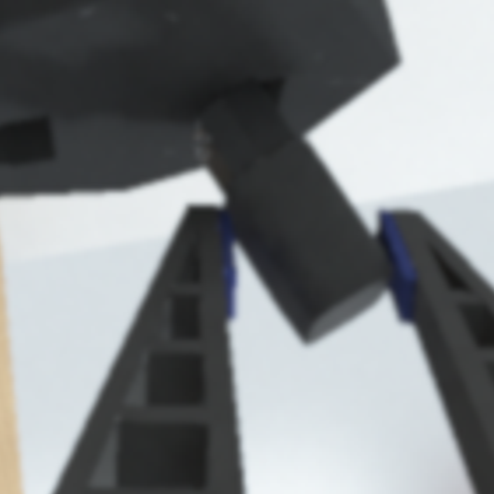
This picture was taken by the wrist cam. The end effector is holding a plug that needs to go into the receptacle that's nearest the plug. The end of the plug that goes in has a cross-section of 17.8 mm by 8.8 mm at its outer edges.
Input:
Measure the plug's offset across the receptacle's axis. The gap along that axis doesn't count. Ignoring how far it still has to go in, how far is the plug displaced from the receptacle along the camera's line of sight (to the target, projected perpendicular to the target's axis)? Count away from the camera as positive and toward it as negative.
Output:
-3 mm
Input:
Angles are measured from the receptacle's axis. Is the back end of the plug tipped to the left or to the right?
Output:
right
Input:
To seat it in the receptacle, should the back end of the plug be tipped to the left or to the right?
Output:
left
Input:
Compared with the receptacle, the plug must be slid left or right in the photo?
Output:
Right
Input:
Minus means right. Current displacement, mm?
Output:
3 mm
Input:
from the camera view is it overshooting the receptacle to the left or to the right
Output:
to the left
